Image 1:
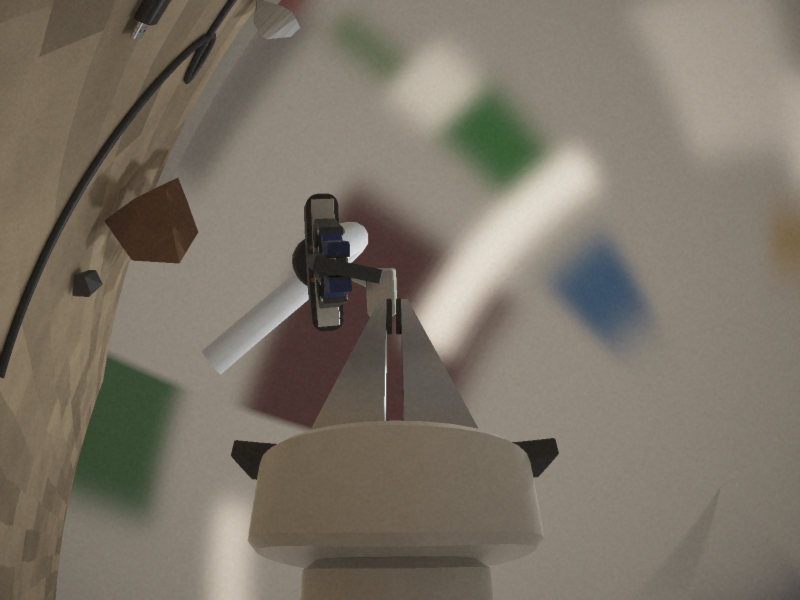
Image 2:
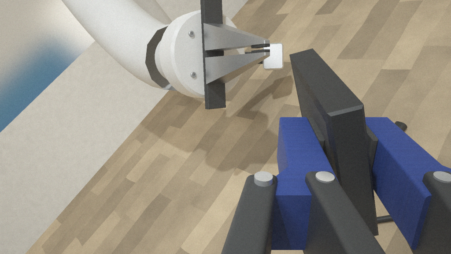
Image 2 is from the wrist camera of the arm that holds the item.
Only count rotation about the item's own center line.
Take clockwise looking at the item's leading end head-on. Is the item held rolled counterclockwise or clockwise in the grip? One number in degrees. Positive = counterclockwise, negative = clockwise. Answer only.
-15.5
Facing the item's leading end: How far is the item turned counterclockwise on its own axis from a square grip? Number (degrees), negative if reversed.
-15.5
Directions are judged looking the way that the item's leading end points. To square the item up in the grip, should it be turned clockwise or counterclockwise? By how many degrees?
Clockwise, 15.5°
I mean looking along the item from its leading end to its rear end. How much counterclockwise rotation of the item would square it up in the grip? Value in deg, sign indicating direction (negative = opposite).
15.5
